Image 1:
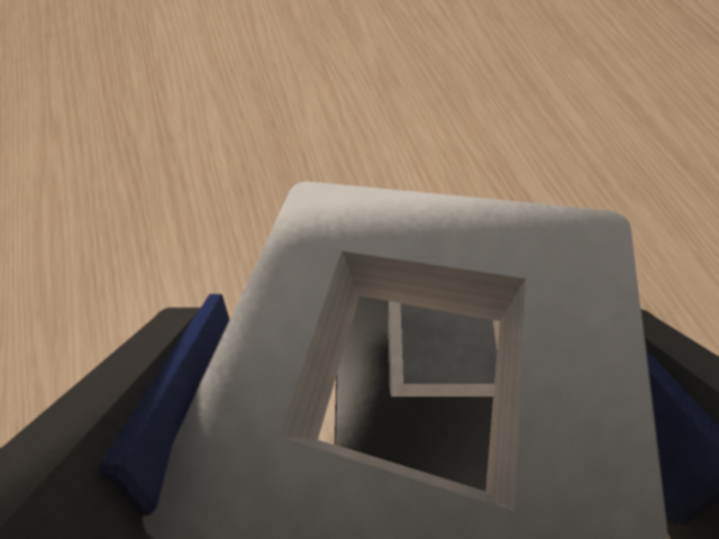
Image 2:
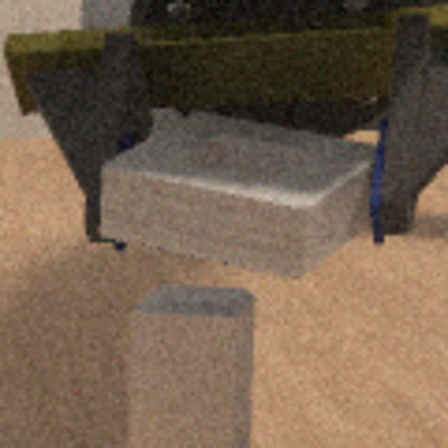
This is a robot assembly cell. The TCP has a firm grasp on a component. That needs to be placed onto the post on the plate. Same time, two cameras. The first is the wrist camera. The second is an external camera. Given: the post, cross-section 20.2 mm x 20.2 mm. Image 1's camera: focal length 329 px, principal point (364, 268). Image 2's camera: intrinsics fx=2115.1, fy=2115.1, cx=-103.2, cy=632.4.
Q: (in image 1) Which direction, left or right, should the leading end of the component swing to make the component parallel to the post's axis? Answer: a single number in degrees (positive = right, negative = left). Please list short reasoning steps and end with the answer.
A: Leading end at (412, 378)
10 mm back along its center line: (410, 360)
If it were straight, that would be at (419, 377)
The difference has a component of 8.2 px left
At about 9.3 px/mm, that's 8.2 / 9.3 = 0.9 mm
Its back end leans asin(0.9 / 10) = 5° that way, so its leading end points right
Answer: -5
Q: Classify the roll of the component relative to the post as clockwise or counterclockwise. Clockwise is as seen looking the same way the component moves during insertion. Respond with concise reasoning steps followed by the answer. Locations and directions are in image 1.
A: Across its leading end, its midline runs from (277, 345) to (584, 419)
Matched to the post, that would run from (268, 379) to (577, 376)
So it's rolled about 14° clockwise
Answer: clockwise
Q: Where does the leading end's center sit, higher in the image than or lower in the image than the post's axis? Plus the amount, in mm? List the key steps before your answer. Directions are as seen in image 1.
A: Leading end at (412, 378), post at (447, 335)
Gap along the axis ≈ 12.1 mm
Pushed straight on, it lands at (407, 378)
Its miss has a component of 43.3 px toward the bottom of the picture
Scale that way ≈ 5.97 px/mm
Offset = 43.3 / 5.97 = 7.3 mm
Answer: lower, 7.3 mm
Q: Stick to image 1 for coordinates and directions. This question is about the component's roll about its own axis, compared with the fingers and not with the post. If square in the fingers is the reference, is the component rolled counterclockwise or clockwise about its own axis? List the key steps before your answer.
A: Across its leading end, its midline runs from (277, 345) to (584, 419)
Square in the fingers, that would run from (267, 382) to (576, 373)
So it's rolled about 15° clockwise
Answer: clockwise
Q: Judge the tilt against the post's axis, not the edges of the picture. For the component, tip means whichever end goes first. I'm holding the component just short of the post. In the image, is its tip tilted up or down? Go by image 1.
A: Down
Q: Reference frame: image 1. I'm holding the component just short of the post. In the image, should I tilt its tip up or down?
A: Up
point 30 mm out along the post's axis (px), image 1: (505, 291)
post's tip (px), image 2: (194, 293)
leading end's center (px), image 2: (242, 225)
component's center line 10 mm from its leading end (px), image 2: (246, 175)
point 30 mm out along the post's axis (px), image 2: (199, 134)
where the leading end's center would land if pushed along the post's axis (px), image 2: (239, 288)
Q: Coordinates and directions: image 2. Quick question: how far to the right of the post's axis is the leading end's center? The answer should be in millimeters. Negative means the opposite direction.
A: 8.6
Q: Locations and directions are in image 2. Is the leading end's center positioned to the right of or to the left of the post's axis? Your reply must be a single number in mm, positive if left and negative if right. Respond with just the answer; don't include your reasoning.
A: -8.6
